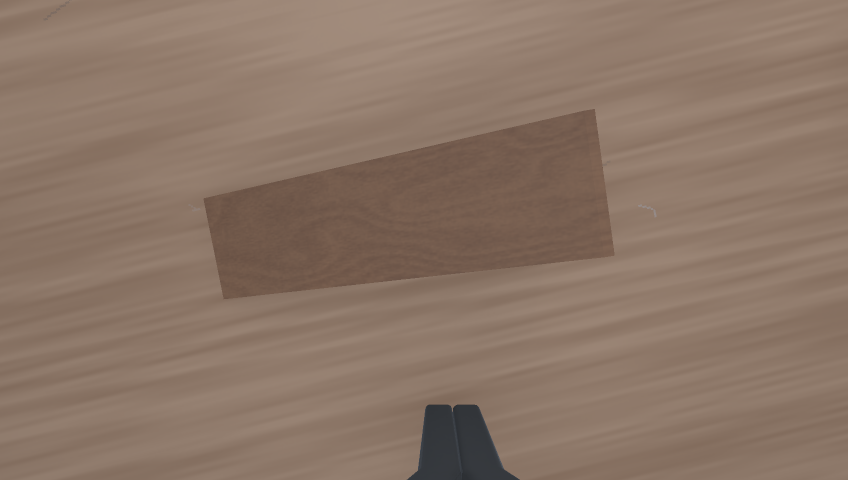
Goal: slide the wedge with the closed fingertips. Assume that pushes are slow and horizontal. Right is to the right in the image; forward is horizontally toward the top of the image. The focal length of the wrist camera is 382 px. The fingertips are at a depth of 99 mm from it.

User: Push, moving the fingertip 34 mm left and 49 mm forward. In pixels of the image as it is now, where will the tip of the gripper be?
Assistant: (316, 247)

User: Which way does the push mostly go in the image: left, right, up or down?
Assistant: up

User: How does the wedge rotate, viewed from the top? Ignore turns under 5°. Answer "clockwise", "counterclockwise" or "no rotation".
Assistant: clockwise
